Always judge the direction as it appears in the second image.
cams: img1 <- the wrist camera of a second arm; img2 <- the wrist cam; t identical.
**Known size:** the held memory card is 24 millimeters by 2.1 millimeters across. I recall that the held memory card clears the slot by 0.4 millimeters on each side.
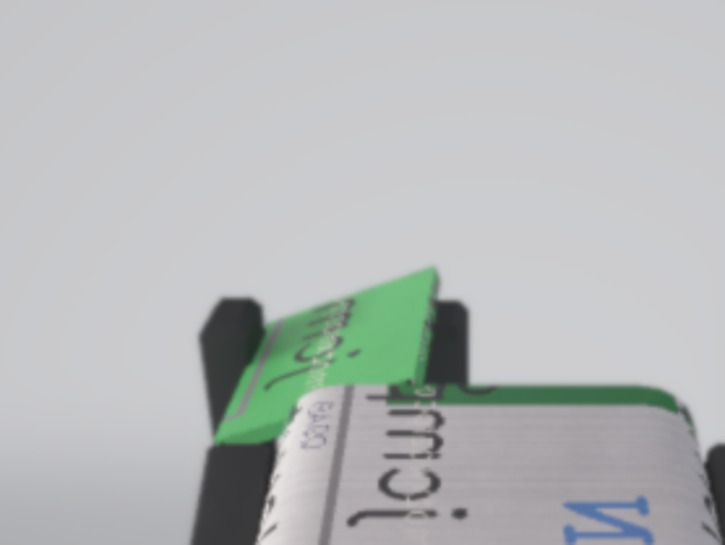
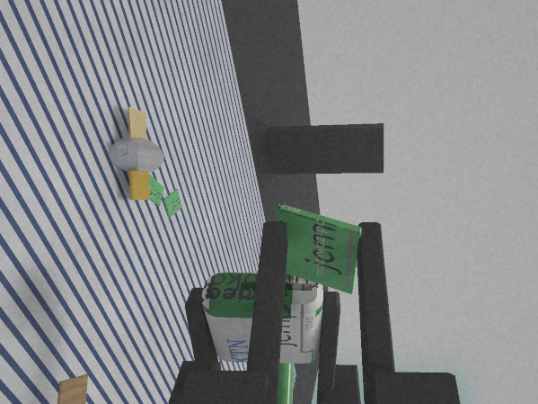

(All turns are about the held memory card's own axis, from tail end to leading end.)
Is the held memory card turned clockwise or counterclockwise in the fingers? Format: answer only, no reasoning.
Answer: clockwise
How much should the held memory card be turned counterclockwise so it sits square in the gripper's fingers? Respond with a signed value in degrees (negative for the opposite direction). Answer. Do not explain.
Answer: 20
